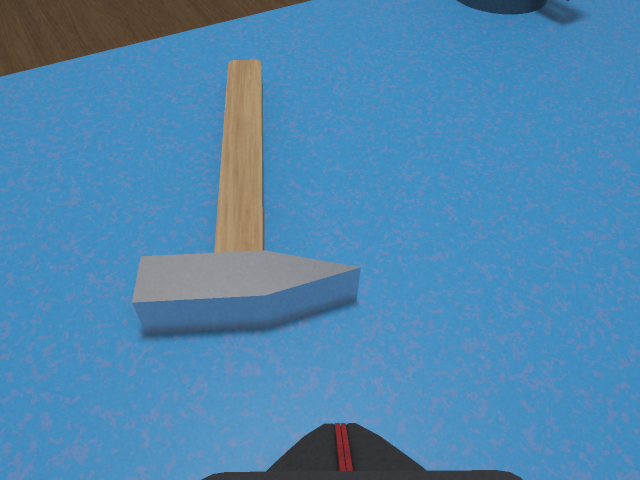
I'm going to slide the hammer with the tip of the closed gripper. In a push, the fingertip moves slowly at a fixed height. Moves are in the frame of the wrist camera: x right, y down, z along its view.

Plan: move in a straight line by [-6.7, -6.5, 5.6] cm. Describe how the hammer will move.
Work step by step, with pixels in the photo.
The push goes from [339, 442] to [173, 232].
In the photo, it goes mostly up.
The center of mass is at [233, 272].
The push's line passes left of the center of mass.
Pushing up, left of the center of mass, turns it clockwise.
Answer: It slides, and turns clockwise by about 20° (seen from above).
